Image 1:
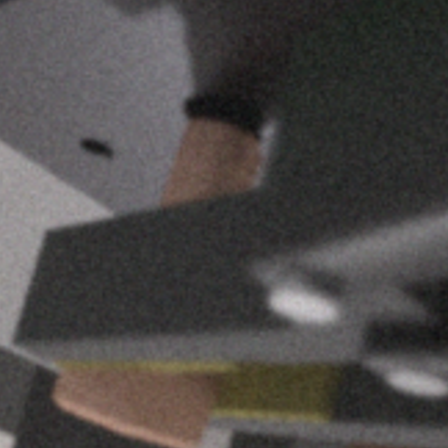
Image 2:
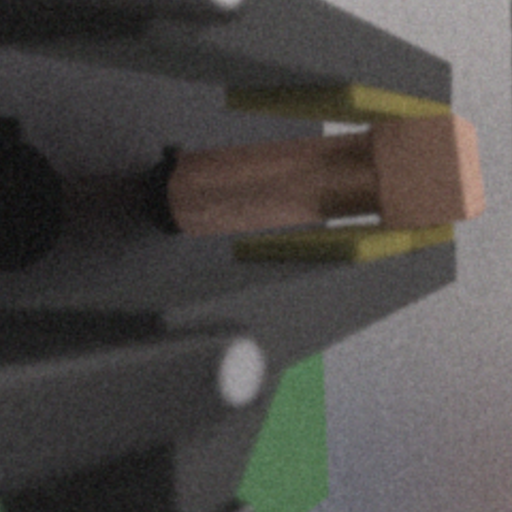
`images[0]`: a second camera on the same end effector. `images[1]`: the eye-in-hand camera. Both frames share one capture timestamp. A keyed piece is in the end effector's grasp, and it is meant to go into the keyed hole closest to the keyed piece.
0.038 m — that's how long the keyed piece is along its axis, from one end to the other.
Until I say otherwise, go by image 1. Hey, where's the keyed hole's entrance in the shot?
[223, 116]

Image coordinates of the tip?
[225, 132]

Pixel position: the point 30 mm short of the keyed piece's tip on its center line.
[144, 365]

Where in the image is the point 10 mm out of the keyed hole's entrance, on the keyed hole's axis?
[204, 188]

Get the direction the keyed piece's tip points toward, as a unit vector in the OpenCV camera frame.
[0.33, -0.95, 0.00]

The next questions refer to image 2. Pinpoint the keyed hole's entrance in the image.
[174, 196]

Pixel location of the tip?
[186, 200]

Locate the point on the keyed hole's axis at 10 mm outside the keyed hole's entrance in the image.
[242, 196]

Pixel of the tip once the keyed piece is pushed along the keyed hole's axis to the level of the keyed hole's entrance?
[166, 200]

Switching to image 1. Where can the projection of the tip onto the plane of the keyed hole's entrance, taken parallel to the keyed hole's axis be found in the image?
[230, 112]

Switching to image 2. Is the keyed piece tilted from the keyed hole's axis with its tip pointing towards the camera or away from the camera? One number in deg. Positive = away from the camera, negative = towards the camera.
-12

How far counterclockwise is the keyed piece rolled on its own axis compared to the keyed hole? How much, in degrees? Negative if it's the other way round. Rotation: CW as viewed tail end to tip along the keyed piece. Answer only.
0

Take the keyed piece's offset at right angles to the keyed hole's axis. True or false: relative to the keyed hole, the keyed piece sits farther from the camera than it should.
False

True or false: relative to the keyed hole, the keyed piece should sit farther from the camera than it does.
True

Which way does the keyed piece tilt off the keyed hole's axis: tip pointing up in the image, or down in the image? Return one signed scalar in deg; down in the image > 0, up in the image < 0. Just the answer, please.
6

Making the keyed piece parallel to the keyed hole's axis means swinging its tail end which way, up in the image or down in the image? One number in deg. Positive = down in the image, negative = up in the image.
6
